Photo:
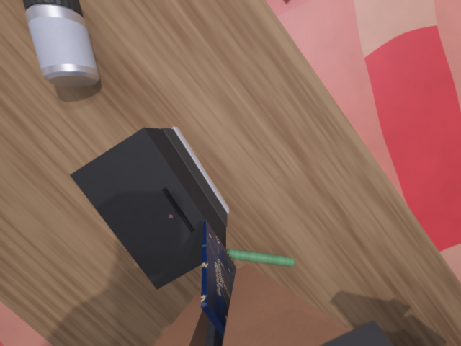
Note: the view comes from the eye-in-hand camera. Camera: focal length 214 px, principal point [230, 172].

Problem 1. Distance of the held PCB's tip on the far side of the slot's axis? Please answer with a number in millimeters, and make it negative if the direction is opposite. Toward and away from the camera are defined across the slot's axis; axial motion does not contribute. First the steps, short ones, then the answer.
Leading end at [219, 242], slot at [178, 211]
Gap along the axis ≈ 9.0 mm
Pushed straight in, it lands at [219, 233]
Its miss has a component of 9.6 px to the far side
Scale that way ≈ 1.88 px/mm
Offset = 9.6 / 1.88 = 5.1 mm
Answer: 5.1
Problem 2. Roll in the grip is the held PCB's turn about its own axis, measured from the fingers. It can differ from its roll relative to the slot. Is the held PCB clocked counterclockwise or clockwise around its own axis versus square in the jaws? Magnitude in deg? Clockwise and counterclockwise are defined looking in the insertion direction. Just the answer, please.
0 deg
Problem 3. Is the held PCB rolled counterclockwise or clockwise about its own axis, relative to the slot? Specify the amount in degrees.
0 deg
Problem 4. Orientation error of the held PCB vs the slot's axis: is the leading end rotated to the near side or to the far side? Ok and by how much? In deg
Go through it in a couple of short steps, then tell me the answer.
Leading end at [219, 242]
30 mm back along its center line: [225, 282]
If it were straight, that would be at [215, 287]
The difference has a component of 7.3 px to the near side
At about 2.75 px/mm, that's 7.3 / 2.75 = 2.7 mm
Its back end leans asin(2.7 / 30) = 5° that way, so its leading end points to the far side
Answer: 5 deg to the far side
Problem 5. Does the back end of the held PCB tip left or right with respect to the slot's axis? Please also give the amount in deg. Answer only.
4 deg right
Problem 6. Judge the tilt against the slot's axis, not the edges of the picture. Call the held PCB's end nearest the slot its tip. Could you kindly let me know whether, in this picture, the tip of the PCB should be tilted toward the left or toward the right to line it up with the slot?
The tip should be tilted toward the right.
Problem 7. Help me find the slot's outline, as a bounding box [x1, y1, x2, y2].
[161, 188, 195, 233]
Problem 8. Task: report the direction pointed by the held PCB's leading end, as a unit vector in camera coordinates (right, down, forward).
[-0.12, -0.12, 0.99]
